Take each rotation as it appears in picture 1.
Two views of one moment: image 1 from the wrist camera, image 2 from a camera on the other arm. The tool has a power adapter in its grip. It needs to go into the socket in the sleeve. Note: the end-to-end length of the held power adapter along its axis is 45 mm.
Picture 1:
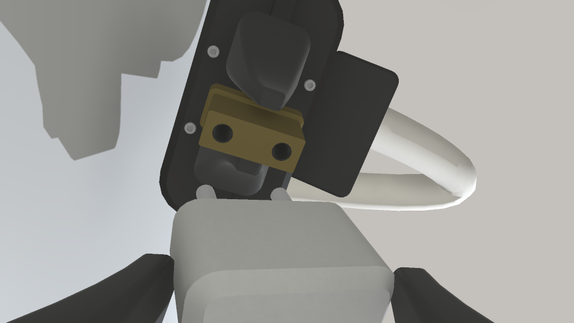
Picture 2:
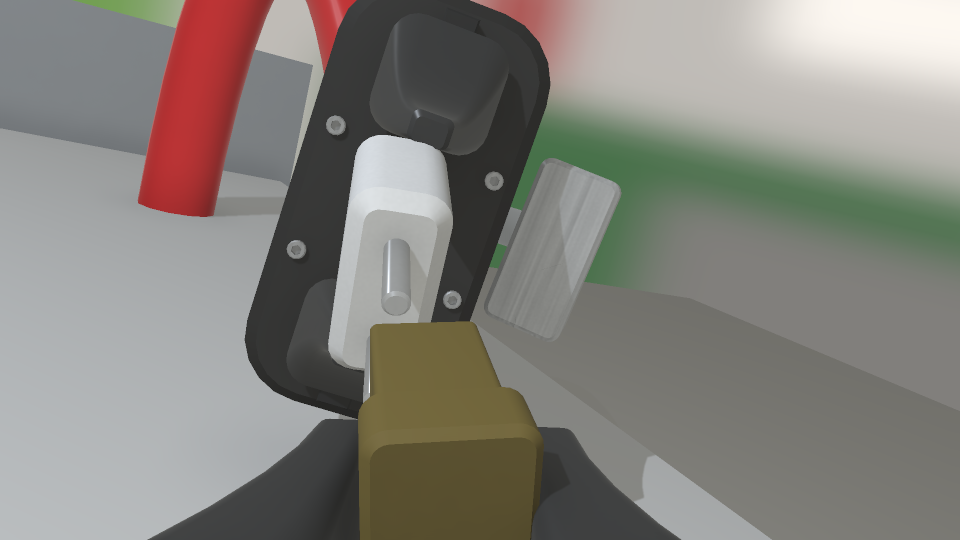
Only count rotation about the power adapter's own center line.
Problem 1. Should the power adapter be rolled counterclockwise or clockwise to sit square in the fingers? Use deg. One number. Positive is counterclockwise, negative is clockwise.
10.1
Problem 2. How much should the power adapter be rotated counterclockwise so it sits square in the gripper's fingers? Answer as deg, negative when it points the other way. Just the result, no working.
10.1
